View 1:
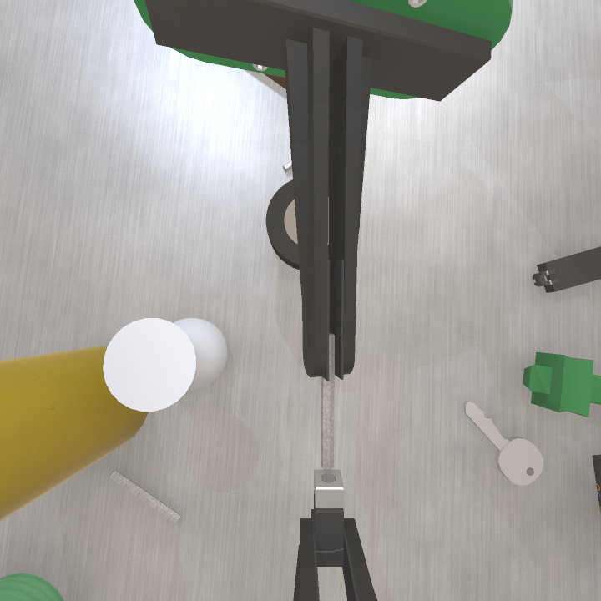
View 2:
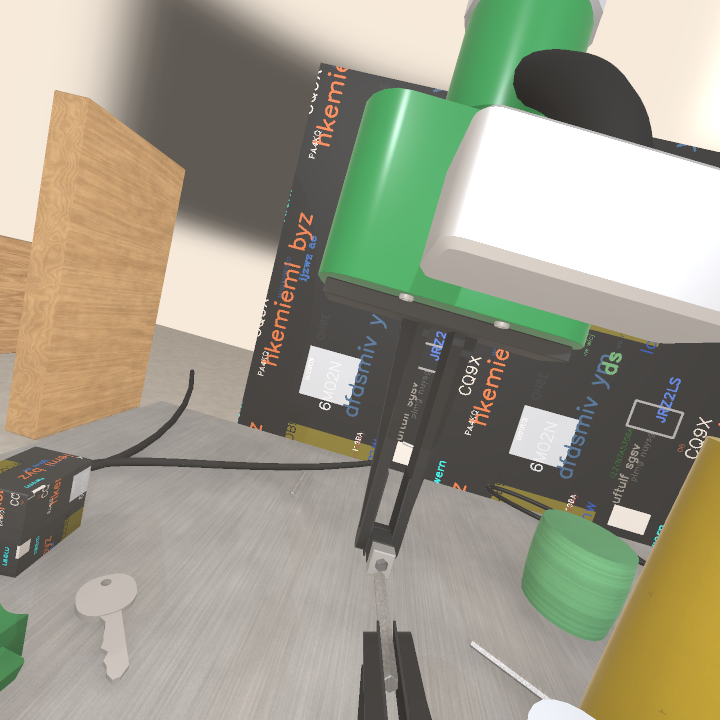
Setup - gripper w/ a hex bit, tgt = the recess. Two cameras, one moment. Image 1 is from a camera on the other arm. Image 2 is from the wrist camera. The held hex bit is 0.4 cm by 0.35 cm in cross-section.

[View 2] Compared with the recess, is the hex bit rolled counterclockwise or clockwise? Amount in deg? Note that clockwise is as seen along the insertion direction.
13 degrees counterclockwise

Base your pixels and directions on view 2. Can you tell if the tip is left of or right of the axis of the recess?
Left

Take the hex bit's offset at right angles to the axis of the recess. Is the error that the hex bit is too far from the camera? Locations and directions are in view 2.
Yes

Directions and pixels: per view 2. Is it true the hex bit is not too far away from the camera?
No

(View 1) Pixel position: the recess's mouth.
[328, 477]

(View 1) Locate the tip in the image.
[327, 466]

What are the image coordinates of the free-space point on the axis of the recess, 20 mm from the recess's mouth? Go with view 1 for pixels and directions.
[328, 410]

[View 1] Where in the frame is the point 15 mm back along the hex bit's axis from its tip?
[327, 417]

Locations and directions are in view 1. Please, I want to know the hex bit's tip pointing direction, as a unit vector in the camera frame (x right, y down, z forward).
[0.00, 1.00, 0.05]

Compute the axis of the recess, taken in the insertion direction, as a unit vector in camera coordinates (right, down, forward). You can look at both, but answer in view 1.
[0.00, 1.00, 0.05]

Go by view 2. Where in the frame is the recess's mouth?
[381, 565]

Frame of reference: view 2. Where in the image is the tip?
[379, 576]

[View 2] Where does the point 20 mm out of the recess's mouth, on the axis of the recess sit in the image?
[386, 605]

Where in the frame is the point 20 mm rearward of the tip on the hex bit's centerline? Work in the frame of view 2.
[383, 619]

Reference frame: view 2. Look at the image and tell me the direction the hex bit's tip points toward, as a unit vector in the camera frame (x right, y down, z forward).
[-0.01, 0.02, 1.00]

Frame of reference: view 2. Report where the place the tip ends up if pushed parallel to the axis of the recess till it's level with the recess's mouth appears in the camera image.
[378, 574]

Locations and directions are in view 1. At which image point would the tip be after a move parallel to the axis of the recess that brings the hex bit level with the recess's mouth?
[327, 471]
